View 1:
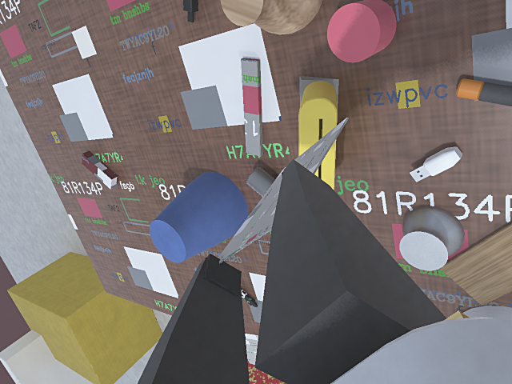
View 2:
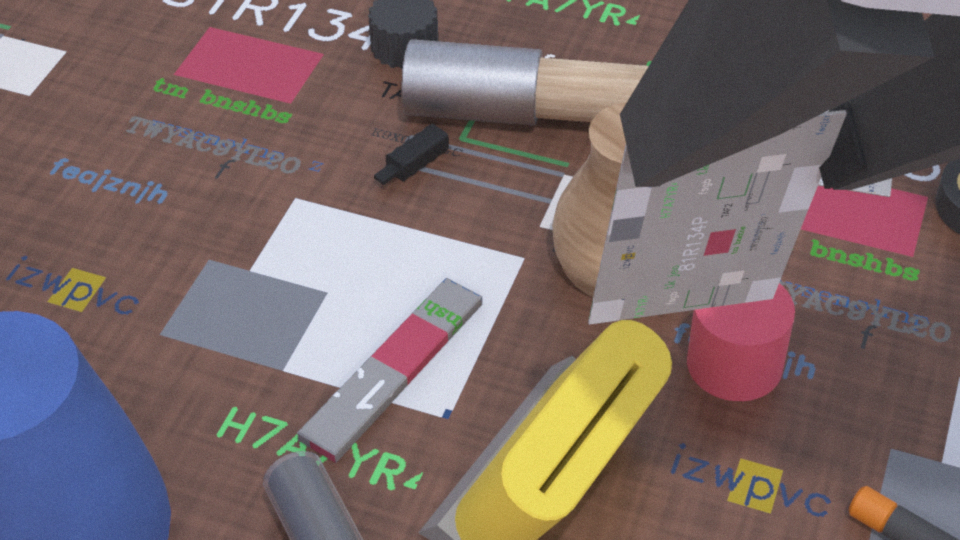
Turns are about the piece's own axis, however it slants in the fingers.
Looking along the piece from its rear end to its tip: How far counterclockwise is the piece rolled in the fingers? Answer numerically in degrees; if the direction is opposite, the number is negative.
-6

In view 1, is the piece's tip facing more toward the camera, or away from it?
Away

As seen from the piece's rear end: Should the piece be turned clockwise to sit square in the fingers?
No

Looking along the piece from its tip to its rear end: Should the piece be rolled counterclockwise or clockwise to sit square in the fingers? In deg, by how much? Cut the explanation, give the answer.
Clockwise, 6°

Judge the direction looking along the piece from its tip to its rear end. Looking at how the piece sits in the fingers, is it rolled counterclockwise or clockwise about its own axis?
Counterclockwise
